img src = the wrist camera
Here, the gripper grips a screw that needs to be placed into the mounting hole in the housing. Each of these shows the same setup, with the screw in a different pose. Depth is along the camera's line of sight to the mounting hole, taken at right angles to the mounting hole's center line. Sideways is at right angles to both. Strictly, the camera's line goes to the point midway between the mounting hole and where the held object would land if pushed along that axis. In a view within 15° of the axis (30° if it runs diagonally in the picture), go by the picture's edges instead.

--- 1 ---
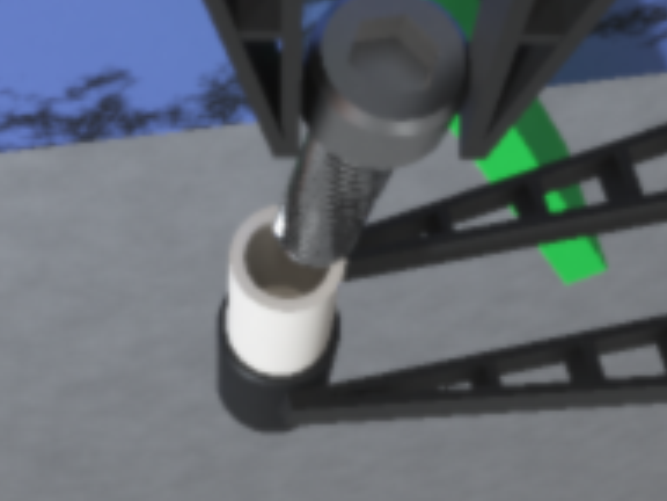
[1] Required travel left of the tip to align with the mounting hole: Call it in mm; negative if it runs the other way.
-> 2.7

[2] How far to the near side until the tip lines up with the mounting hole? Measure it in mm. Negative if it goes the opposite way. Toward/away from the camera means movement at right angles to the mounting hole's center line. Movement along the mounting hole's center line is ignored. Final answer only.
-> 2.7

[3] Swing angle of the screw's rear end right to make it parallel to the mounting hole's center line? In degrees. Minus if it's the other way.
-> -6

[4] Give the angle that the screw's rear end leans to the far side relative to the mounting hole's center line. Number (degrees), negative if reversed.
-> 1

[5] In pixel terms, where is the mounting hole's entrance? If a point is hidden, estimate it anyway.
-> x=287, y=258

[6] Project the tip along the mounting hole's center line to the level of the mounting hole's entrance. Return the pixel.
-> x=313, y=240

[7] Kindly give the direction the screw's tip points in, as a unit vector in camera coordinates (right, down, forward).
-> [-0.15, 0.33, 0.93]

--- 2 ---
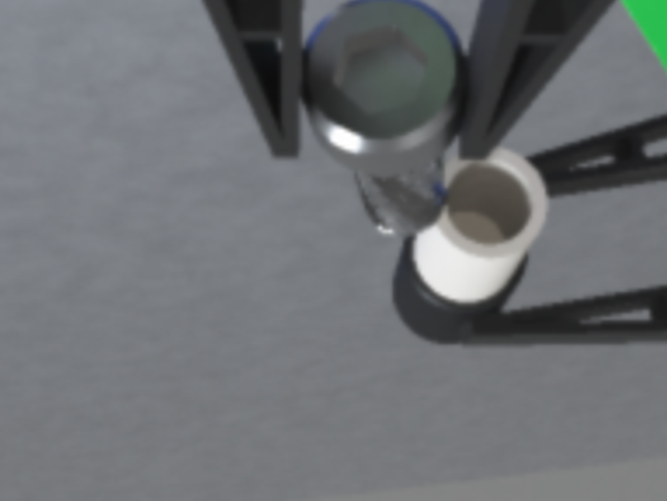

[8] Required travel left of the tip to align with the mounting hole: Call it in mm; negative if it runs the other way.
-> -9.5

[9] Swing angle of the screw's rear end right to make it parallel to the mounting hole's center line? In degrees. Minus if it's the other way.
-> 7

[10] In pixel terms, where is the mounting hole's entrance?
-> x=489, y=202

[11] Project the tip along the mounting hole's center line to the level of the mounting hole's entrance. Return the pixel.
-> x=404, y=199

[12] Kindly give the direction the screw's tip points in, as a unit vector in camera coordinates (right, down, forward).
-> [0.13, 0.21, 0.97]

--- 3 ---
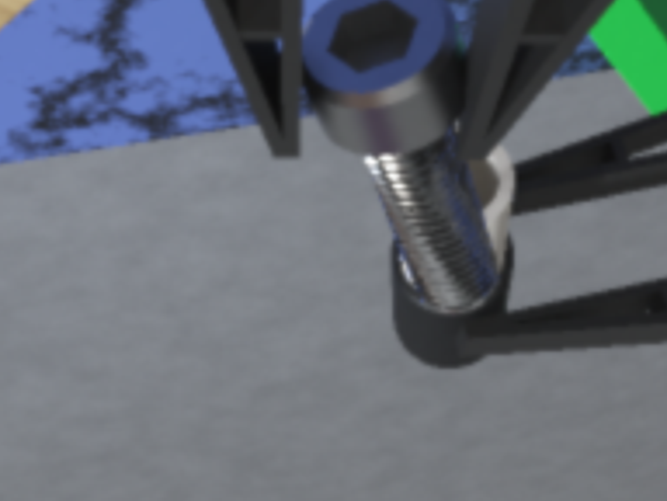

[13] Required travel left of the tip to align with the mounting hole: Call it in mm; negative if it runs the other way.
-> 0.8

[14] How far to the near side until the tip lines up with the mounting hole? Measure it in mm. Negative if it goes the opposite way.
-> -14.2

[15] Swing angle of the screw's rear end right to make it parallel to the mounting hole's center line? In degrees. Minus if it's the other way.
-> 13

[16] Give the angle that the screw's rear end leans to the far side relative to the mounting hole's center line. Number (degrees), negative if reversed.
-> 11

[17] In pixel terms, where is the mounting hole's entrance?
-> x=456, y=178

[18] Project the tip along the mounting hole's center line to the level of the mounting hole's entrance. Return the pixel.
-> x=456, y=289

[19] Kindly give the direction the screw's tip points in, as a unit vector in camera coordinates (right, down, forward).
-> [0.28, 0.52, 0.81]

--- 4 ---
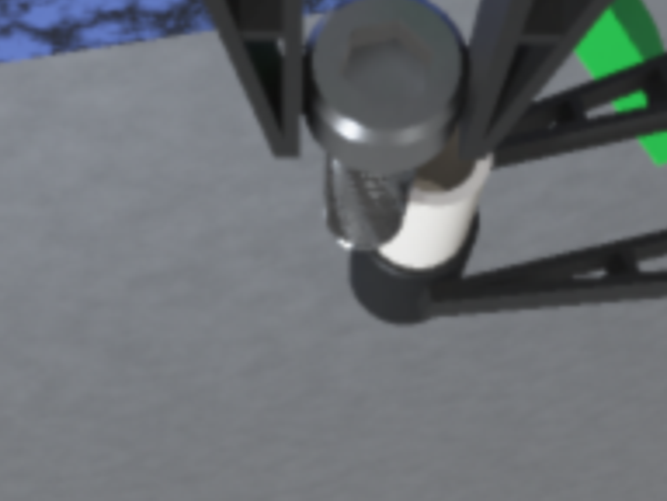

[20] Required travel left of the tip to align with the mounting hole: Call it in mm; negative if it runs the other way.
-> -6.7

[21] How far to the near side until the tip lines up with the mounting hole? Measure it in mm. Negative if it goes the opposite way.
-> -9.2

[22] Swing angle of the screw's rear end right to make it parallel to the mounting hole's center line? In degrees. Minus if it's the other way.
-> 0

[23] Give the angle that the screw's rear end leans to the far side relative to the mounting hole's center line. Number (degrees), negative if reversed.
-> 0

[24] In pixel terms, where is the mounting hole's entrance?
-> x=434, y=152

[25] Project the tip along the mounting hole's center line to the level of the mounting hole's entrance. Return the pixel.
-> x=364, y=212

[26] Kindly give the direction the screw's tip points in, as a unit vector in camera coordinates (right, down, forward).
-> [0.01, 0.27, 0.96]

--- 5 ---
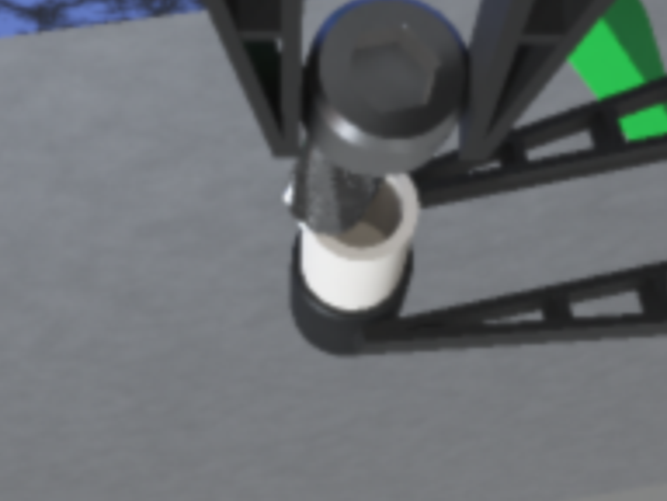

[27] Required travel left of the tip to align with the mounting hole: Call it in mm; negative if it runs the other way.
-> -4.3

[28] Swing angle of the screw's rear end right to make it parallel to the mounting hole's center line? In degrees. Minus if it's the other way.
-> -7

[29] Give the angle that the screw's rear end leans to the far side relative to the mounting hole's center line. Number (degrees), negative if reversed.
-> 0

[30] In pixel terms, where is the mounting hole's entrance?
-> x=361, y=206

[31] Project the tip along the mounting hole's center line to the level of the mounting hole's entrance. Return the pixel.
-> x=324, y=205

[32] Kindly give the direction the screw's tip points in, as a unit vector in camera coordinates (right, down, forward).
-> [-0.11, 0.21, 0.97]

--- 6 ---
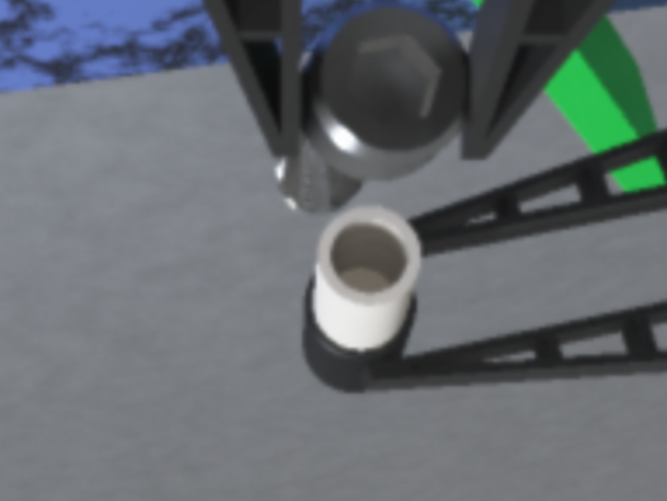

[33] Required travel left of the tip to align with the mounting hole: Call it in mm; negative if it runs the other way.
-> -7.8

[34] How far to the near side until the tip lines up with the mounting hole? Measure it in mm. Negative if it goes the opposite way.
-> 1.8

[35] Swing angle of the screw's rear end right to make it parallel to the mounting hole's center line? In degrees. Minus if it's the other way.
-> -9

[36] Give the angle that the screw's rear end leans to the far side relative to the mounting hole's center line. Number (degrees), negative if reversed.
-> -7

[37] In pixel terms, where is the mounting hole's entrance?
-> x=369, y=255

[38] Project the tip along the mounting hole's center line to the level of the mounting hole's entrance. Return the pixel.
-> x=312, y=236

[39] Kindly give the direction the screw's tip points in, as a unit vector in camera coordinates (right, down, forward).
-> [-0.14, 0.13, 0.98]

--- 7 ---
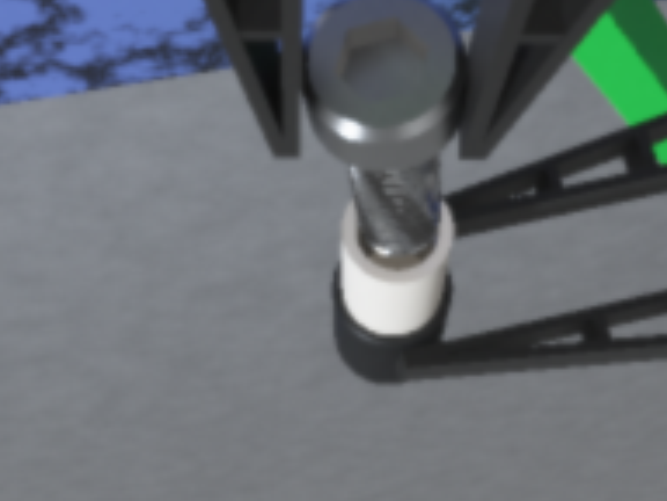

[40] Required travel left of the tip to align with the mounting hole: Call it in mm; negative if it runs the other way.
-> 0.1

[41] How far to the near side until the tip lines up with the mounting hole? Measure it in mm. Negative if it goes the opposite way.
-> -1.4

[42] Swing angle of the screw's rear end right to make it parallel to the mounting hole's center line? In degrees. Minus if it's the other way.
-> 4

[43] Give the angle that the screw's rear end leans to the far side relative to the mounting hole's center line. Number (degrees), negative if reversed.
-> 1

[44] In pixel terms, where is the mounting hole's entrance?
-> x=397, y=230

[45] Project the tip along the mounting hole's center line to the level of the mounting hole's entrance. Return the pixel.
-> x=397, y=241

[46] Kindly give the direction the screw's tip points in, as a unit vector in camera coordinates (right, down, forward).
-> [0.11, 0.29, 0.95]

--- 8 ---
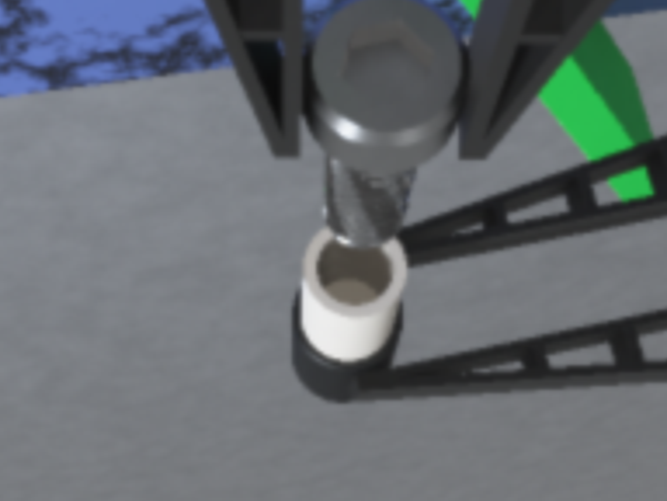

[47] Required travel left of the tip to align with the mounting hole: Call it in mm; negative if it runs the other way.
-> 0.0

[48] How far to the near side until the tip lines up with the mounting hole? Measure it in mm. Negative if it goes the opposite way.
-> 0.0

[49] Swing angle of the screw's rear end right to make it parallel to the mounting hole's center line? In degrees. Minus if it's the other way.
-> 0

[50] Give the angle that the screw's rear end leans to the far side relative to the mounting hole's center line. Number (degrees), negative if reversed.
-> 0

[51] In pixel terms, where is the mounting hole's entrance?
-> x=355, y=268

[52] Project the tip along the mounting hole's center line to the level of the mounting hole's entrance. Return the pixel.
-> x=355, y=268

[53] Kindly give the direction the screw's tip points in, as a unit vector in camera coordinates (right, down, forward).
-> [0.01, 0.26, 0.97]
